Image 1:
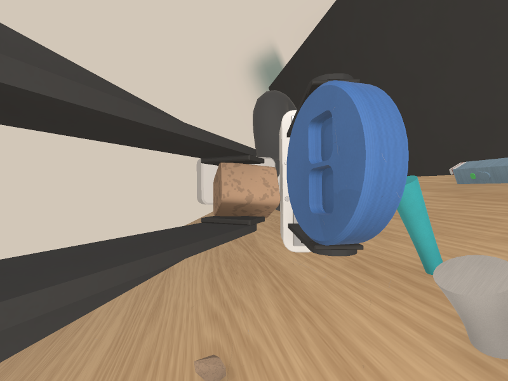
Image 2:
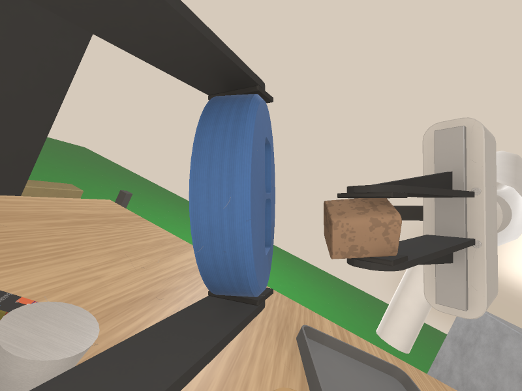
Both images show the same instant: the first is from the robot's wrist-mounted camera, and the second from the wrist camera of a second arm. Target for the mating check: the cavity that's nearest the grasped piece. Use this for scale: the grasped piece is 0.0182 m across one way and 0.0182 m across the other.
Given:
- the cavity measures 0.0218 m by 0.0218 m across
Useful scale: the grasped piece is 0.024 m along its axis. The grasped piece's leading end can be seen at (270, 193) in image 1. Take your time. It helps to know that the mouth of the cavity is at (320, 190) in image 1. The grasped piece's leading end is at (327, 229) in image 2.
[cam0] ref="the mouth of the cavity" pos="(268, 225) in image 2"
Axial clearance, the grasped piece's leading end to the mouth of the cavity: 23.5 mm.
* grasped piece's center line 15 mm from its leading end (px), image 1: (237, 190)
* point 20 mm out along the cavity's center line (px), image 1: (279, 190)
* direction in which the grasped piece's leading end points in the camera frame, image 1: [0.95, 0.07, 0.31]
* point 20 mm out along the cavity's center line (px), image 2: (318, 225)
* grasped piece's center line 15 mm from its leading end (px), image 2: (366, 226)
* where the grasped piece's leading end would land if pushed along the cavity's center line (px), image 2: (268, 228)
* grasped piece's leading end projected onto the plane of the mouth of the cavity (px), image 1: (318, 192)
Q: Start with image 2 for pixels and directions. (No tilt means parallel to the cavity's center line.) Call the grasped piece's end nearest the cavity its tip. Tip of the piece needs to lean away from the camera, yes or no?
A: Yes
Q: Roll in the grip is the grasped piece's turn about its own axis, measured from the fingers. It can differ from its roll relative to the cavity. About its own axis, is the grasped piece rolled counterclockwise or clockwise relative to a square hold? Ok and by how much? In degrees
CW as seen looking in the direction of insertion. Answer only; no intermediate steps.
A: 28 deg counterclockwise
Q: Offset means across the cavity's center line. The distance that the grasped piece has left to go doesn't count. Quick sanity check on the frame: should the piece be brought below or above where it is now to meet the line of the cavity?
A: Above
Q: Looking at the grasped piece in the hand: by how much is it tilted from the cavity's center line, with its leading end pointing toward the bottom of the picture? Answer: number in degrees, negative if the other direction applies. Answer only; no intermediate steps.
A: 5
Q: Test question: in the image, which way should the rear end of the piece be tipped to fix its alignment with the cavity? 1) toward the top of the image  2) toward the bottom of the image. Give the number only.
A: 2
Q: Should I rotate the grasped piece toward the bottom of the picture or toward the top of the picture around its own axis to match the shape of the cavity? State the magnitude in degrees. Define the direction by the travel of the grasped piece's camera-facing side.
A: 26 deg up
